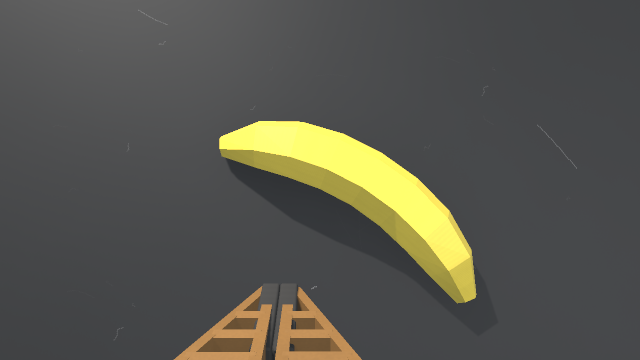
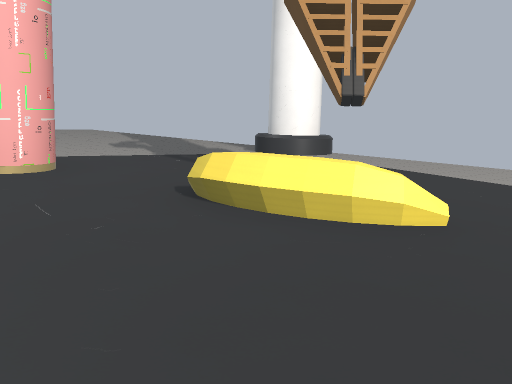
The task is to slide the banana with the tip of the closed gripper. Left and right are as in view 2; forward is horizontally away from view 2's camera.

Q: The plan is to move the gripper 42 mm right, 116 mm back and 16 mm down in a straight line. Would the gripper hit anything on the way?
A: No.
